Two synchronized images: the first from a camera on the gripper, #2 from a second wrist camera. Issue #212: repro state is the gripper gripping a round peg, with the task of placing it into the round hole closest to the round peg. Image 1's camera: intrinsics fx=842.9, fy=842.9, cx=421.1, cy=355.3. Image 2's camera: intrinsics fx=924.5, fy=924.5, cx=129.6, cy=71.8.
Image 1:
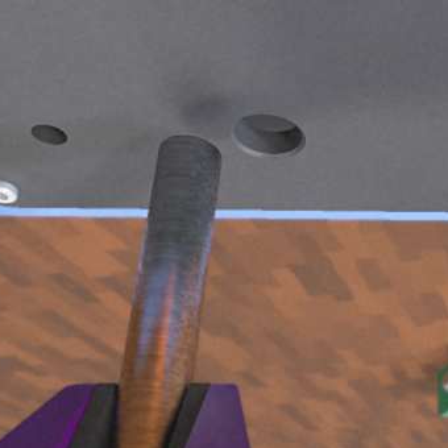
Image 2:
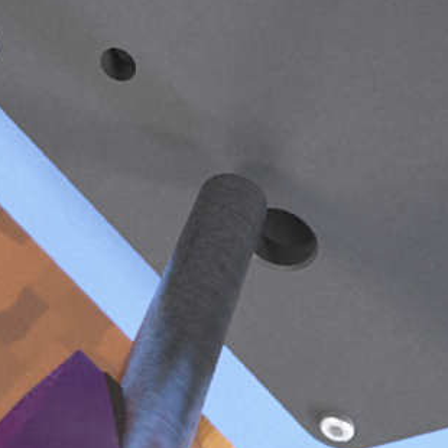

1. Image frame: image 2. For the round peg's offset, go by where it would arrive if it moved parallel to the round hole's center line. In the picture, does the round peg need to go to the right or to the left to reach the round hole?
It needs to go to the right.
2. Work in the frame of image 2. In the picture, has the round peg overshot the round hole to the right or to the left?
It has overshot to the left.
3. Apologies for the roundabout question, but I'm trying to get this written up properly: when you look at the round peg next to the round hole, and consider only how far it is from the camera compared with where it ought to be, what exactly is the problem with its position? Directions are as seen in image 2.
It's too close to the camera
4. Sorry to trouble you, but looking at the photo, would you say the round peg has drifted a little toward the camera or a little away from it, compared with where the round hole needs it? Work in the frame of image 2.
toward
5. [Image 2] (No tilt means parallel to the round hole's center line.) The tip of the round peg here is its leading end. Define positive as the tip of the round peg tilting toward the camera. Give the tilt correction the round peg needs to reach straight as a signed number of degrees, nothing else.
4
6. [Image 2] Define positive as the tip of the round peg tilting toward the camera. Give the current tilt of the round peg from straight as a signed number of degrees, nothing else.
-4
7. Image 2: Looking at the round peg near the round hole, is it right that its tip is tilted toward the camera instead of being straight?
No
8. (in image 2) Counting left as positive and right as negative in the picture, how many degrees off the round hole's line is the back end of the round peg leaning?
-2°
